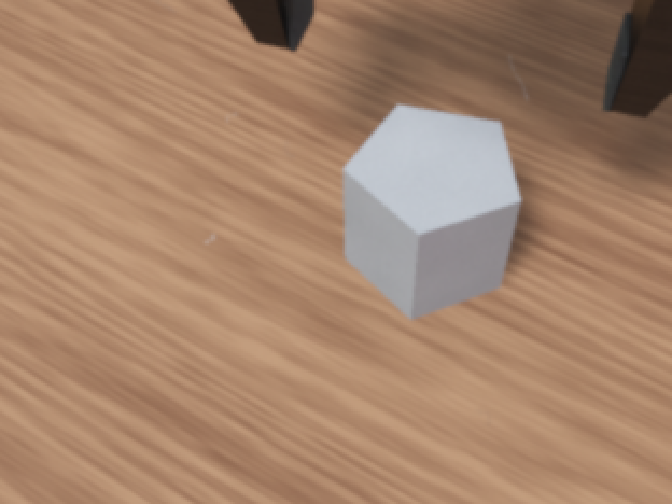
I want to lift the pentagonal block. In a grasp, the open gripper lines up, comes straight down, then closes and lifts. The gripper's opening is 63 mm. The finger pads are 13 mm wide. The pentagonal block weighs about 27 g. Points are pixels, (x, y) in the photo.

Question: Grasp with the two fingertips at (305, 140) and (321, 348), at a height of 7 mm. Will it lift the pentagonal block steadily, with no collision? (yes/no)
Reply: no
